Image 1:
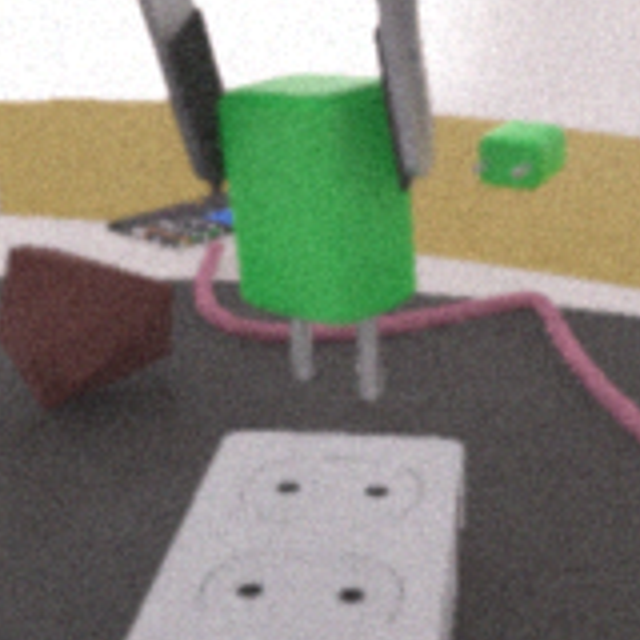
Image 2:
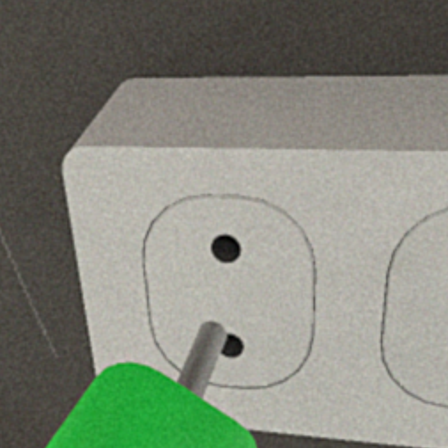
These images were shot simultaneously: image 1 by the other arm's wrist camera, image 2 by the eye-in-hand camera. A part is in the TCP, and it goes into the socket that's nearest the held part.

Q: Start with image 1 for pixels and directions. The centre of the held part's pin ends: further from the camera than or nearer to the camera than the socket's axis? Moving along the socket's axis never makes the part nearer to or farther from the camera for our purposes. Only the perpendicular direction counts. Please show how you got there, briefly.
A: Image 1: tip at (337, 386), socket at (332, 489)
Image 2: tip at (182, 368), socket at (228, 299)
Let g be the gap along the axis, d the offset away from image 1's camera, and s the offset to the right in image 1
s ≈ 1.8 mm
In image 1 it looks 21.3 mm out along the axis: 0.89 g + 0.46 d = 21.3
In image 2 it looks -2.2 mm across the axis (right is positive): -0.85 d - 0.53 s = -2.2
Solving: g = 23.2 mm, d = 1.5 mm
Answer: further
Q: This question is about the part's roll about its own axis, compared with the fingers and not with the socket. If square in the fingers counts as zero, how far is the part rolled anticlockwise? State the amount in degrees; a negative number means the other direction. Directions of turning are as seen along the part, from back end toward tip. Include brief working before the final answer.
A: Across its tip, its midline runs from (330, 389) to (344, 382)
Square in the fingers, that would run from (334, 390) to (340, 382)
So it's rolled about 28° clockwise
Answer: -28
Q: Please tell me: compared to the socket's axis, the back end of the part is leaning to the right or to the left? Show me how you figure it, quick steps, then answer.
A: Tip at (337, 386)
50 mm back along its center line: (315, 148)
If it were straight, that would be at (329, 148)
The difference has a component of 14.7 px to the left
At about 5.34 px/mm, that's 14.7 / 5.34 = 2.8 mm
Its back end leans asin(2.8 / 50) = 3° that way, so its tip points to the right
Answer: left
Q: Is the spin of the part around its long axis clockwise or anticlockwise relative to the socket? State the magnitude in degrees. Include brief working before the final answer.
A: Across its tip, its midline runs from (330, 389) to (344, 382)
Matched to the socket, that would run from (336, 390) to (339, 382)
So it's rolled about 36° clockwise
Answer: clockwise, 36 degrees
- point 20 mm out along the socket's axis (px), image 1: (329, 403)
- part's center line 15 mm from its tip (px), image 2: (155, 431)
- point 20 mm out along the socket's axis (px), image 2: (198, 366)
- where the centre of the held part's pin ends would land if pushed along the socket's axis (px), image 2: (218, 290)
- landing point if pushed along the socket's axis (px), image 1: (340, 486)
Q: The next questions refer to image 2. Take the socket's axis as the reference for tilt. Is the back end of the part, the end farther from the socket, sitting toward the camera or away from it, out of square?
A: Away from it
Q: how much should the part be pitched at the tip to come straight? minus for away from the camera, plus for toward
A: -3°
